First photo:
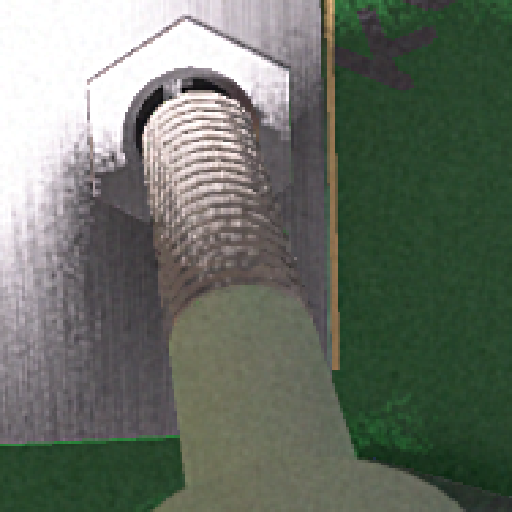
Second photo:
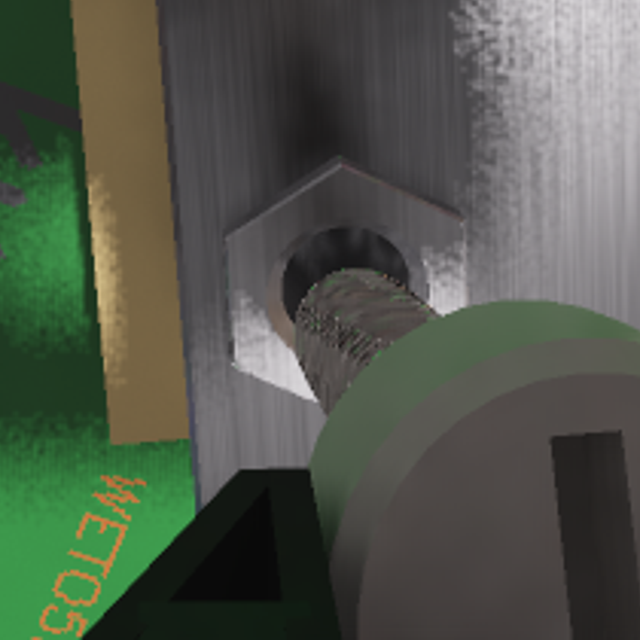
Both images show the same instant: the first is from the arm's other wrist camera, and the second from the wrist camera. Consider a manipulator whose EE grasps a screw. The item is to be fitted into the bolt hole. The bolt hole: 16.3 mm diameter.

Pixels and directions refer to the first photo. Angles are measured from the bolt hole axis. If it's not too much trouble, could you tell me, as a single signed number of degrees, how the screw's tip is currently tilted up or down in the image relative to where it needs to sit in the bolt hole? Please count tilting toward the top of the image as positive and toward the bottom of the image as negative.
+18°
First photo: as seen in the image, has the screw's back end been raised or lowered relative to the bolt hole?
it's been lowered.
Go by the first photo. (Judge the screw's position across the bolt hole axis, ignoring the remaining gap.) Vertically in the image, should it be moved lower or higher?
Lower
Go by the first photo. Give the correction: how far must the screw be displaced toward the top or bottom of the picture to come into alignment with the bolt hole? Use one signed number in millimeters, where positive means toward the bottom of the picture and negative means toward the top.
+1 mm
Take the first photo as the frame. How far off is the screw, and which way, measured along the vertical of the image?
1 mm toward the top
